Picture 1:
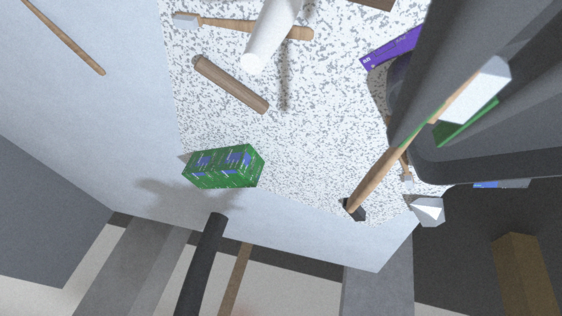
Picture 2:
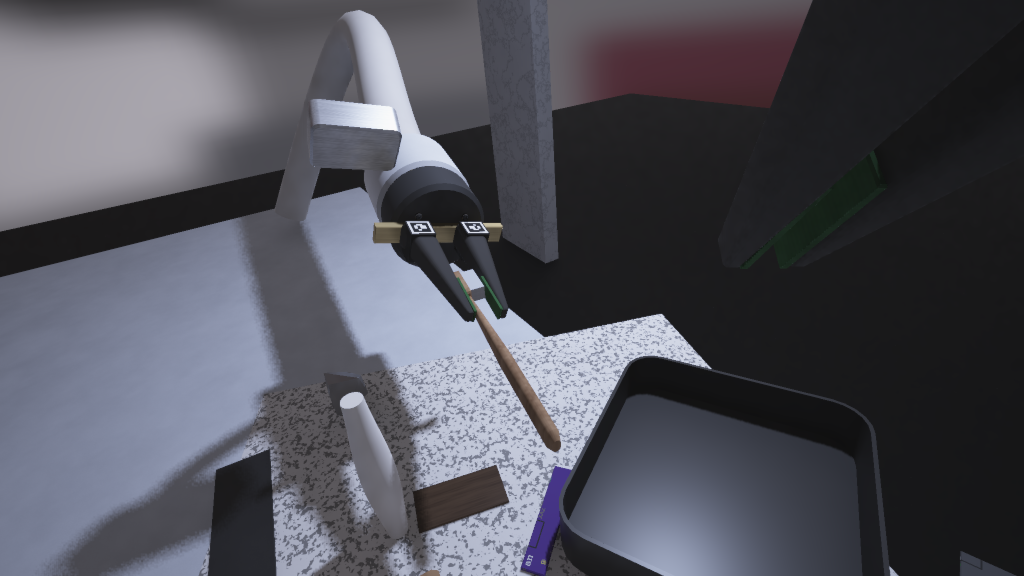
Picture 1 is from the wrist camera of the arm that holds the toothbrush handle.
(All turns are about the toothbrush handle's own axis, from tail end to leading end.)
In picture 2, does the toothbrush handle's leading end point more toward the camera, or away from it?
toward
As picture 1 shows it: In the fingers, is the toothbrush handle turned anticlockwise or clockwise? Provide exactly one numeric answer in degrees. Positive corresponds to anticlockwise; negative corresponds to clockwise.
-16
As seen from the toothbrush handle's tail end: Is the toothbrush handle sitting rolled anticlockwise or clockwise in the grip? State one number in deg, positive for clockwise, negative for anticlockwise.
16
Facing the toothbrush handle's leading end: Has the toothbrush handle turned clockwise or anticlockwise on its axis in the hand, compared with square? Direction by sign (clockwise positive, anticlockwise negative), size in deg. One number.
-16
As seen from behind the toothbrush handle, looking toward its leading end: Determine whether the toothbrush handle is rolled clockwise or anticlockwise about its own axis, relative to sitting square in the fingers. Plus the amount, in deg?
clockwise, 16°
